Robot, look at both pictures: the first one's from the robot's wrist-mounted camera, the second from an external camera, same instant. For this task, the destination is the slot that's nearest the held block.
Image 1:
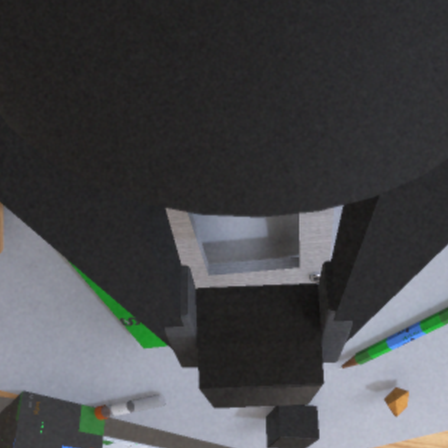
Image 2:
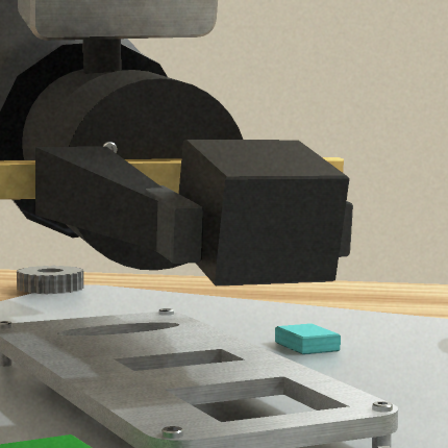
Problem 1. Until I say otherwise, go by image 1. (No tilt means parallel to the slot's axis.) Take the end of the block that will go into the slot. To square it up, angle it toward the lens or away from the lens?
Away from the lens
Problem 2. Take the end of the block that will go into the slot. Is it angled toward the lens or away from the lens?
Toward the lens
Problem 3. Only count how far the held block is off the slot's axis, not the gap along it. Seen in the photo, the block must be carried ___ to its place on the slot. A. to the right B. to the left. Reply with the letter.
B
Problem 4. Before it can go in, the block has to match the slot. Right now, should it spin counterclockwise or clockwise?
counterclockwise
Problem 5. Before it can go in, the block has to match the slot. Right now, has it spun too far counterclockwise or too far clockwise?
clockwise
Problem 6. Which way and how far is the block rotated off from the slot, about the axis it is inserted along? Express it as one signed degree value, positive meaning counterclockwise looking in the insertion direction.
-5.2°
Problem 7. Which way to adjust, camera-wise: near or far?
Far.
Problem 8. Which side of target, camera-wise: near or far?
Near.
